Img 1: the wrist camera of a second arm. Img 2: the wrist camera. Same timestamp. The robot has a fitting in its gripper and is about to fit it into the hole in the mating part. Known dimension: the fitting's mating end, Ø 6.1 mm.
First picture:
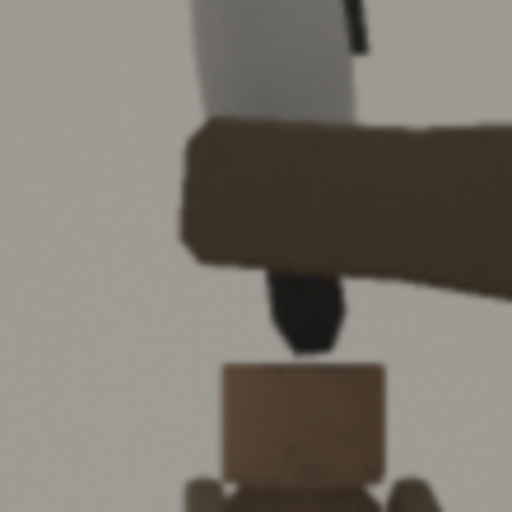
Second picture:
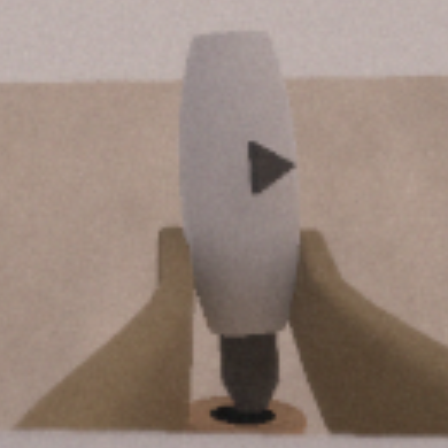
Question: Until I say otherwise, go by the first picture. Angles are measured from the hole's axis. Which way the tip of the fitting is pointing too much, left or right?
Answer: It points too much to the right.
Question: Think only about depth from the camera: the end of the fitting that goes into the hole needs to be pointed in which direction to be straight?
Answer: Toward the camera
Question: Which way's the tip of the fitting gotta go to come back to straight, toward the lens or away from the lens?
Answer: Toward
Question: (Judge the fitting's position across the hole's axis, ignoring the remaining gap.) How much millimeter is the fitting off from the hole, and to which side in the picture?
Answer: 1 mm to the right
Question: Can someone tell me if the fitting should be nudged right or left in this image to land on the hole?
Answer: It should be nudged left.
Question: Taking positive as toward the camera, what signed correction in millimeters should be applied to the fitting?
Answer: +1 mm
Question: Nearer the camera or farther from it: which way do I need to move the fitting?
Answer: Nearer the camera.
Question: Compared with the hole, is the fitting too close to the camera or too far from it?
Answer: Too far
